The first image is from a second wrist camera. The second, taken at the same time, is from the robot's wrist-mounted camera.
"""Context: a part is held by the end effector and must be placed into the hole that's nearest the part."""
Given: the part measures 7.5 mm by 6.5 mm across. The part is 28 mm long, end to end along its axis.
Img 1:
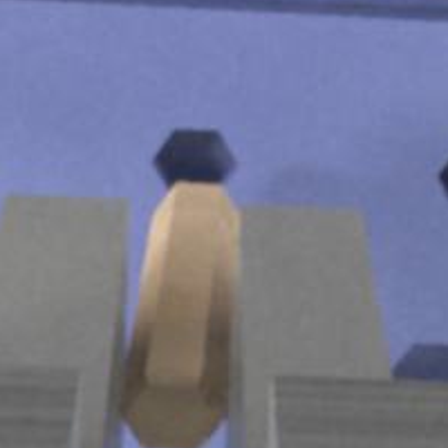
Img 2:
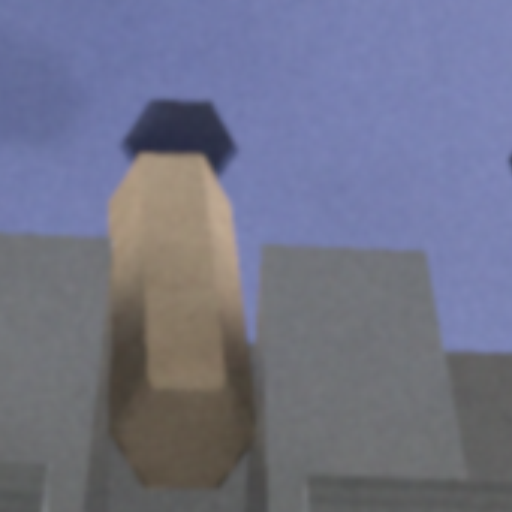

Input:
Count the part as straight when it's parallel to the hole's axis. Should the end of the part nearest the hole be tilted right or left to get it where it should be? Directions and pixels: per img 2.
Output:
right
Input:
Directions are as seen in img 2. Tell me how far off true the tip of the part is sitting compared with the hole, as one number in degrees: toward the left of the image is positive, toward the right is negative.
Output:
2°
